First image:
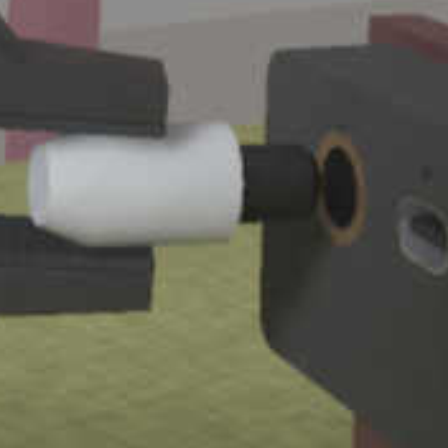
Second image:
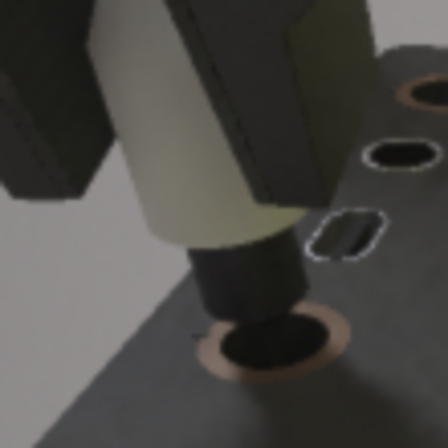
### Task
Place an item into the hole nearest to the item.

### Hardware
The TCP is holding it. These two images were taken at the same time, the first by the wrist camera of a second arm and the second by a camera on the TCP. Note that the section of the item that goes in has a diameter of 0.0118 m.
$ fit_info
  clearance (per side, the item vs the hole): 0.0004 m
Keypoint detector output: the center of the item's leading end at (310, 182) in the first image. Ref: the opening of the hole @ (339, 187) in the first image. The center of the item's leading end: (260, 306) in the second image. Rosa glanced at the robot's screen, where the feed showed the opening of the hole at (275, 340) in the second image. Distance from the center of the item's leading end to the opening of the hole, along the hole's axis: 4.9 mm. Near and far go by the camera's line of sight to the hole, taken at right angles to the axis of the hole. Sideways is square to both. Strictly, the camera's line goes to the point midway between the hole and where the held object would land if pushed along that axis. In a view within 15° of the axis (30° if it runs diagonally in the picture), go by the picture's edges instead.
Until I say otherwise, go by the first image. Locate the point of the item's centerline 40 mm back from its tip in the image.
(49, 184)
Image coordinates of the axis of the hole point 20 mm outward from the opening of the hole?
(216, 198)
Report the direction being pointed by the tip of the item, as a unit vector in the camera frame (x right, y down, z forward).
[0.93, 0.05, 0.37]
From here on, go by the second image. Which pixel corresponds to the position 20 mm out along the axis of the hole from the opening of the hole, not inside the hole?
(251, 192)
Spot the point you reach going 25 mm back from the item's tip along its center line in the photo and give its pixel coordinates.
(207, 116)
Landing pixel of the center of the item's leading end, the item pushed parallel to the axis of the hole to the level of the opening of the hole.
(266, 340)
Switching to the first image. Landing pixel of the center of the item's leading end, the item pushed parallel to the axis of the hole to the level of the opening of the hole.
(339, 180)
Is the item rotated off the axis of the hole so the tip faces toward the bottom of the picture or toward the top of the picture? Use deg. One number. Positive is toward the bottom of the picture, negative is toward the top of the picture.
4
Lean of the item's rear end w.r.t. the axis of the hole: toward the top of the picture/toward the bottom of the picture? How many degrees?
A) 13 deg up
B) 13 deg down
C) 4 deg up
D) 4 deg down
C
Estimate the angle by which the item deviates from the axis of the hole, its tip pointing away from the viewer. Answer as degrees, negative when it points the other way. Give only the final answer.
-3
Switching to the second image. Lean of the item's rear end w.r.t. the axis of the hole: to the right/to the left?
left
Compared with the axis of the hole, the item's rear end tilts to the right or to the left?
left
